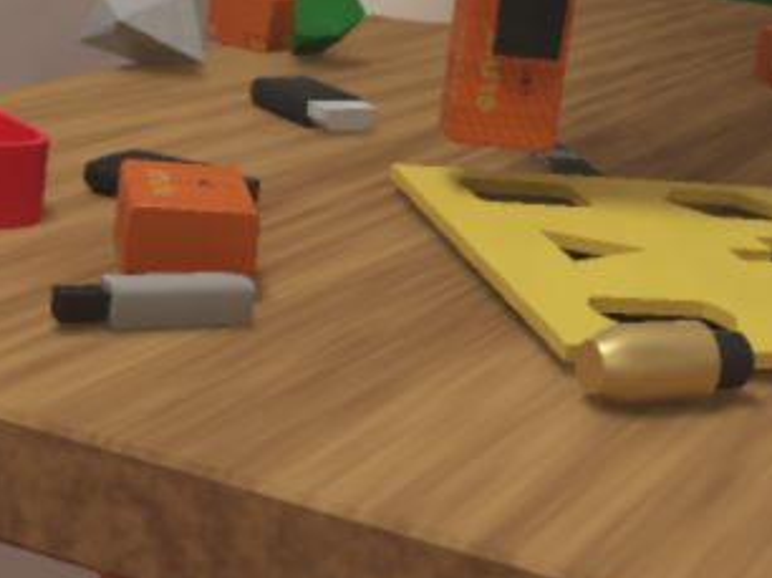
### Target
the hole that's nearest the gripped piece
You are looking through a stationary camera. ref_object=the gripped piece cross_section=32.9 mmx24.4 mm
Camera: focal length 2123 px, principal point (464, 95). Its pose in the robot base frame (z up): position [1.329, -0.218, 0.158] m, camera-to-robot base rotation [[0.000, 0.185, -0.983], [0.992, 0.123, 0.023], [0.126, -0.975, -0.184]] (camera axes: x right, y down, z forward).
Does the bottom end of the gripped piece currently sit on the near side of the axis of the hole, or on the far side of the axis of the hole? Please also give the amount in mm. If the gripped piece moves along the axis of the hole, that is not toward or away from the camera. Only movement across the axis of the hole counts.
Unclear from this view: somewhere between 6.0 mm to the near side and 9.0 mm to the far side. A closer look or another angle would help.
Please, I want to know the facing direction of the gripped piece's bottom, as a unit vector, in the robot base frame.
[0.01, -0.01, -1.00]
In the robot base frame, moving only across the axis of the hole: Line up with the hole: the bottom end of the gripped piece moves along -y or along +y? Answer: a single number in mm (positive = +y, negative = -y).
+11.6
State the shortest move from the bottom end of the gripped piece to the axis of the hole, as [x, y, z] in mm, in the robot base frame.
[-3.3, 11.6, 0.0]
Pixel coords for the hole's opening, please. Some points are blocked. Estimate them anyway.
(524, 192)
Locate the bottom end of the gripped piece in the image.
(494, 139)
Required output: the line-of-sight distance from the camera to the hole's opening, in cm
66.9 cm
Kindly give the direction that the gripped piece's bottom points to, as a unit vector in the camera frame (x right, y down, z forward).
[-0.13, 0.98, 0.17]
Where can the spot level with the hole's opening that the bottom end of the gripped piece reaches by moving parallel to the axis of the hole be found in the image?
(488, 190)
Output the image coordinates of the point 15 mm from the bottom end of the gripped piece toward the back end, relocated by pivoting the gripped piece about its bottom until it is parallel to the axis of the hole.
(501, 92)
